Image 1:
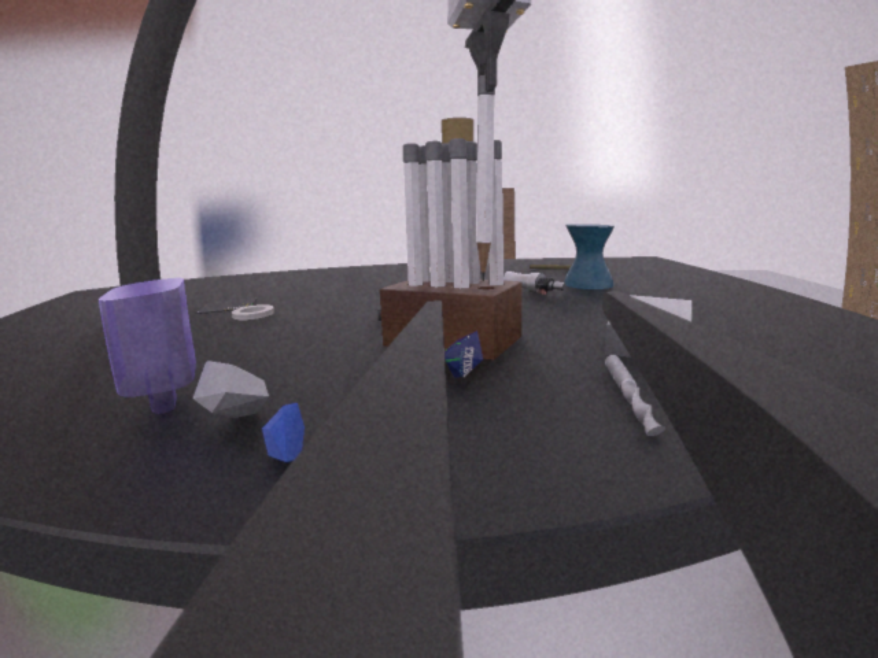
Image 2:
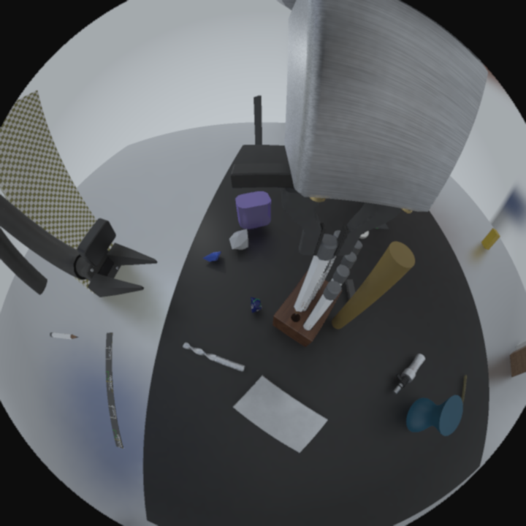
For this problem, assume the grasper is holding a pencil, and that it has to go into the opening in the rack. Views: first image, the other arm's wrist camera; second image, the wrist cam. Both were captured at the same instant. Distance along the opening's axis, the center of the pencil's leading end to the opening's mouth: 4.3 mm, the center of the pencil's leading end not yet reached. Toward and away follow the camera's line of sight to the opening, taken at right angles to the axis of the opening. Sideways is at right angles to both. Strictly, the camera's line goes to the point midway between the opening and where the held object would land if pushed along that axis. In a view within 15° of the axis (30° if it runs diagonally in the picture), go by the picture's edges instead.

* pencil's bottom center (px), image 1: [483, 281]
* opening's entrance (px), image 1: [486, 287]
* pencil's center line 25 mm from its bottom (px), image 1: [483, 239]
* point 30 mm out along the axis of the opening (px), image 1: [485, 237]
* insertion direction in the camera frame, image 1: [0.03, 0.97, 0.25]
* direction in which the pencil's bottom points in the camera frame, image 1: [-0.01, 0.97, 0.24]
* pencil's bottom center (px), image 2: [295, 314]
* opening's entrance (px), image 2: [295, 317]
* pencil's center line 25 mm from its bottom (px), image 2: [299, 306]
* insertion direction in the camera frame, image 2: [0.01, 0.57, 0.82]
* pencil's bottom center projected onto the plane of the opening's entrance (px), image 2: [295, 315]
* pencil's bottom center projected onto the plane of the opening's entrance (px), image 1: [483, 288]
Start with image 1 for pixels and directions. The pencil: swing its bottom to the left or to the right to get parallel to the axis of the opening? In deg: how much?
right, 2 deg
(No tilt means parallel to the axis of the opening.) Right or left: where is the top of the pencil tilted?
right
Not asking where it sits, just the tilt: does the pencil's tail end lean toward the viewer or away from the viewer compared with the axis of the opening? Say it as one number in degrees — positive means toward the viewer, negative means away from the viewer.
-1
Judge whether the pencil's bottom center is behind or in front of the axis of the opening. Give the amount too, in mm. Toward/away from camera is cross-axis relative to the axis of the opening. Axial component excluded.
in front, 1.4 mm
